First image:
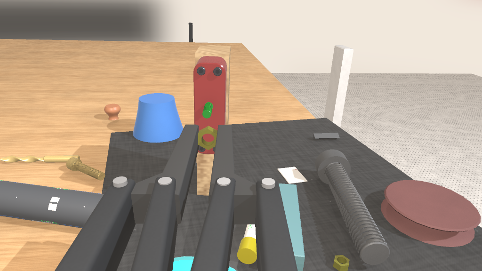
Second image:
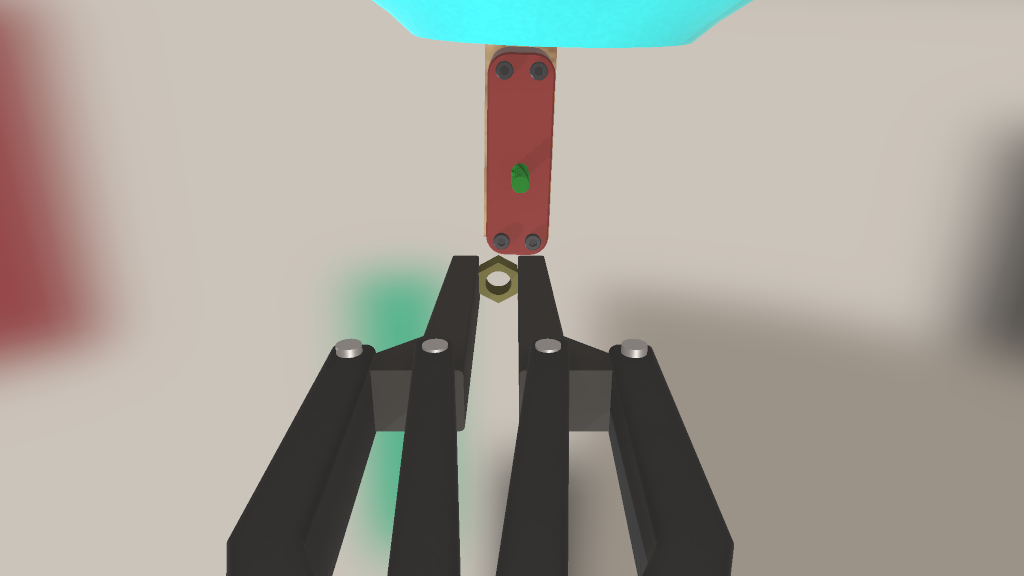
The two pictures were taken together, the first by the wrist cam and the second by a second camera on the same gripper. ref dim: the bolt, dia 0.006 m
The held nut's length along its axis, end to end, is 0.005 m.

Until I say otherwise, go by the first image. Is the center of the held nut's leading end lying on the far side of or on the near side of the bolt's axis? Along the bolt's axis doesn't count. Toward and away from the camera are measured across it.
Near side

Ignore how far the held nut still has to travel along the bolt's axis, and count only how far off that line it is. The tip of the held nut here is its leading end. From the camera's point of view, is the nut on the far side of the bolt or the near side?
The near side
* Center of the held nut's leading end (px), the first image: (208,135)
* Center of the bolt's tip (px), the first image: (206,114)
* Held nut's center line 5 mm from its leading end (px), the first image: (207,139)
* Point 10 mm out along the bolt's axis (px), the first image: (205,119)
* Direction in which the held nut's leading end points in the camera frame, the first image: [0.00, -0.36, 0.93]
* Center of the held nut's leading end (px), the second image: (498,274)
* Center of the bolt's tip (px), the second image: (520,184)
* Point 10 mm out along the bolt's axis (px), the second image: (521,192)
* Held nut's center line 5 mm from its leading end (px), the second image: (498,283)
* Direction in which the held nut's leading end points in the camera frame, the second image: [-0.01, -0.43, 0.90]
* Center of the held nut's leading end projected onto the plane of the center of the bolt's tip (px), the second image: (501,211)
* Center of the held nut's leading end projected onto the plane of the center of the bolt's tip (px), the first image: (215,101)
